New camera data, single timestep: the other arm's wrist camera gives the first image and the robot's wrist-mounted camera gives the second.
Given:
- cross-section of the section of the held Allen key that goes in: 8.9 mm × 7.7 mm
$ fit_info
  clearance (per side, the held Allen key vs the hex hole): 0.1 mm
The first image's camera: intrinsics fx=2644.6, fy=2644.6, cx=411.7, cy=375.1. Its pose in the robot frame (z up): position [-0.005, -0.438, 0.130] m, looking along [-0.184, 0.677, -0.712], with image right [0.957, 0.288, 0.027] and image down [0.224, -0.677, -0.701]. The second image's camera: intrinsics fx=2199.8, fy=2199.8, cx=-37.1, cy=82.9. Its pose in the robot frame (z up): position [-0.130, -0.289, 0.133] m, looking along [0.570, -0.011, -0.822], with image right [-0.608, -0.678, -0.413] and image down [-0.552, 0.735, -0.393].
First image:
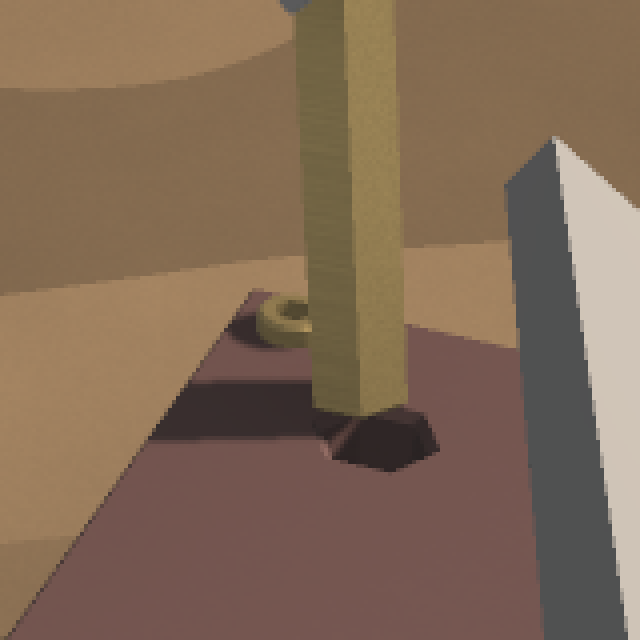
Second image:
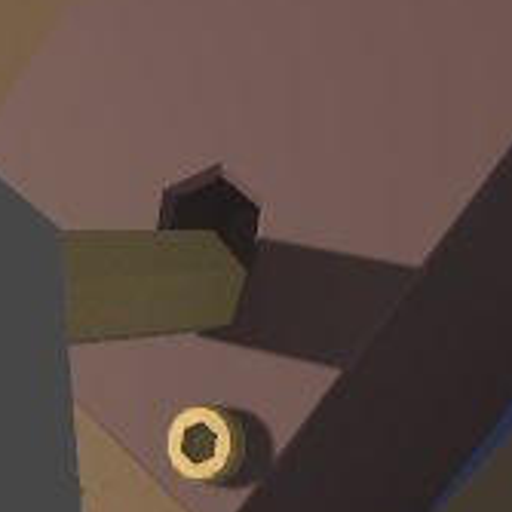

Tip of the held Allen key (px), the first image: (359, 398)
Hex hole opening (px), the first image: (375, 435)
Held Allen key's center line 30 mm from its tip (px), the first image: (344, 50)
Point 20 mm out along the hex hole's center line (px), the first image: (398, 219)
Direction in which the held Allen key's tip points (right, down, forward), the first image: [0.03, 0.90, 0.43]
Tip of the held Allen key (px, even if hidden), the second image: (199, 281)
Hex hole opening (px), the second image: (208, 229)
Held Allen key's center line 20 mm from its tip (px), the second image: (85, 287)
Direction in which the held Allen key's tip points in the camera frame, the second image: [0.51, 0.06, 0.86]
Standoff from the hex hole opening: 0.8 mm
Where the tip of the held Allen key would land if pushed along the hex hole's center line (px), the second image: (203, 283)
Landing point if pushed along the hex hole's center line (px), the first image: (359, 406)
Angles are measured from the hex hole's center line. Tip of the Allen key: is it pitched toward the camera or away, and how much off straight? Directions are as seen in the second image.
Away, 6°
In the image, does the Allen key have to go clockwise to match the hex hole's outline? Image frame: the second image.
No.
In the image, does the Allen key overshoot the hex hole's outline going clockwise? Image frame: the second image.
Yes.
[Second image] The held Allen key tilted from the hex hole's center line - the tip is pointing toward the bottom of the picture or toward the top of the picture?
Up
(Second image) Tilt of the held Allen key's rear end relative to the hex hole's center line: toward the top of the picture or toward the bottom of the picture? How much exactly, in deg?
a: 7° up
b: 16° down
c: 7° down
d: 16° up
c
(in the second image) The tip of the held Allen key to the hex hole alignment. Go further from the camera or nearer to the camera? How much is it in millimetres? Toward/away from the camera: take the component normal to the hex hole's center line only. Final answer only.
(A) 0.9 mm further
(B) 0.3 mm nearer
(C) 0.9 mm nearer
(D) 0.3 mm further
A
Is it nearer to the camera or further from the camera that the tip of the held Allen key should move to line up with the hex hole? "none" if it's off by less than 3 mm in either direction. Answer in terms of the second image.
none
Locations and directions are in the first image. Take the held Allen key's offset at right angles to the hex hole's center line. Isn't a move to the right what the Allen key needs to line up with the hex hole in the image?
Yes
